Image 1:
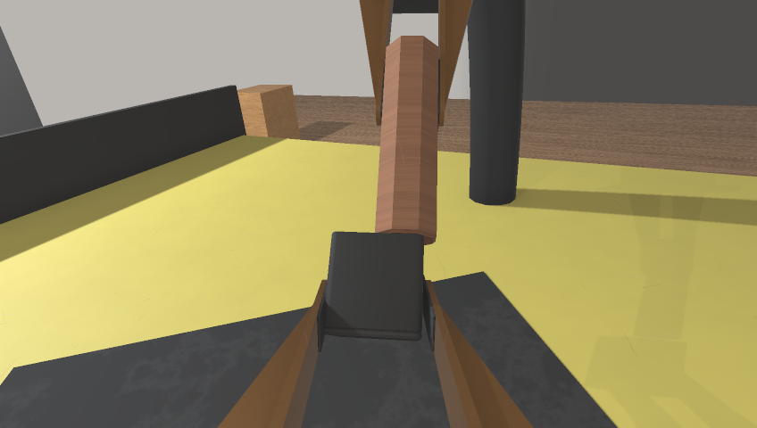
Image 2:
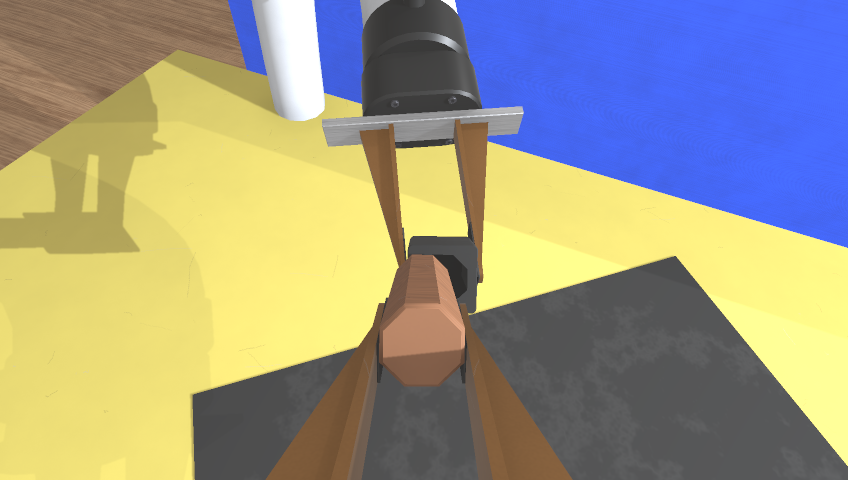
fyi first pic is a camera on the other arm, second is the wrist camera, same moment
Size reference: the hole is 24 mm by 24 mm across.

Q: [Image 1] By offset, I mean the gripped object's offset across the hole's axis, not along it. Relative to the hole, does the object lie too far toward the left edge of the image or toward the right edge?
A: It lies too far toward the right edge.
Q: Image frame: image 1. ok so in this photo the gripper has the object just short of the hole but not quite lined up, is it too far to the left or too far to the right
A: too far to the right
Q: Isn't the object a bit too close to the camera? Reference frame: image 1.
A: Yes
